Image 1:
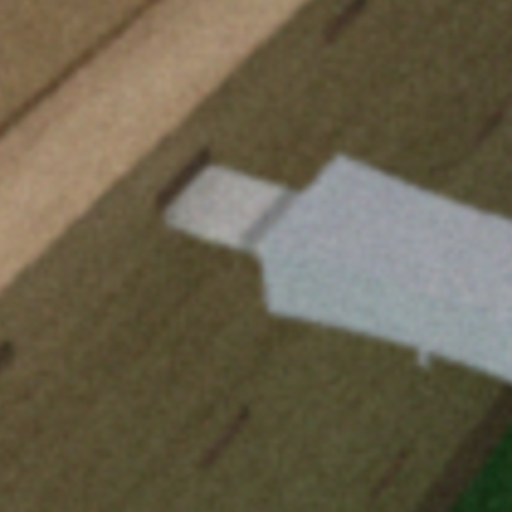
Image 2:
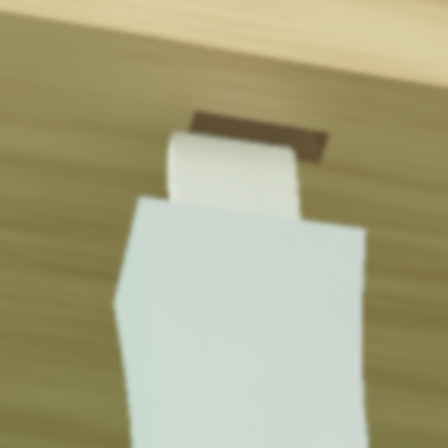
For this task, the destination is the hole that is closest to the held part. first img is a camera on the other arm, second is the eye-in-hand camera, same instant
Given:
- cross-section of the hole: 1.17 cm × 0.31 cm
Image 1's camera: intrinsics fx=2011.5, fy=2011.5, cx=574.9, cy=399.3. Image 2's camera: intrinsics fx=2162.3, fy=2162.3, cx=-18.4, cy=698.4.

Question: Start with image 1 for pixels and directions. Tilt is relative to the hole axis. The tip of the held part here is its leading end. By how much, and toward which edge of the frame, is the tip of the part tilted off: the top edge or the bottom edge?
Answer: 2° toward the top edge

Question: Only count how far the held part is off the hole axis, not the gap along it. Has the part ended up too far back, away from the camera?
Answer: No

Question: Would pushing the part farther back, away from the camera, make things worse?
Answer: No

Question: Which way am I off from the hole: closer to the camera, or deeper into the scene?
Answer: Closer to the camera.

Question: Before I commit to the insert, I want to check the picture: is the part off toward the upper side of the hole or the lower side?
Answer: It's off toward the lower side in the picture.

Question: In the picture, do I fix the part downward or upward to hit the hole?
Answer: Fix it upward in the picture.

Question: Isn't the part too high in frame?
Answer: No
